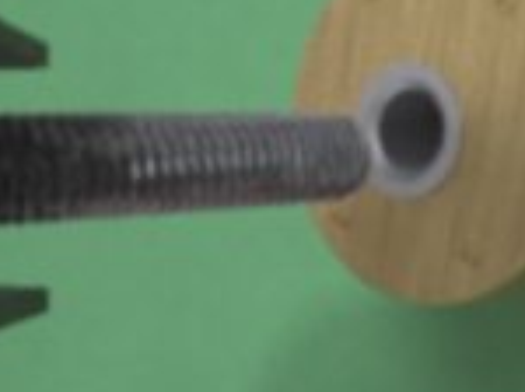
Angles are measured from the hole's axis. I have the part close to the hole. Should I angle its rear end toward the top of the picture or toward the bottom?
Top
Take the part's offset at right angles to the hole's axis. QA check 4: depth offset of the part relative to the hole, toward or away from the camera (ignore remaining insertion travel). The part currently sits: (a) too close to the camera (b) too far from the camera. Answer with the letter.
a
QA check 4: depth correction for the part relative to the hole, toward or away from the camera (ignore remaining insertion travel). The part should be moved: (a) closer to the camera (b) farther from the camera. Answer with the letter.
b
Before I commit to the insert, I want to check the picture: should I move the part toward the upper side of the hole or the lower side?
Move it toward the upper side in the picture.
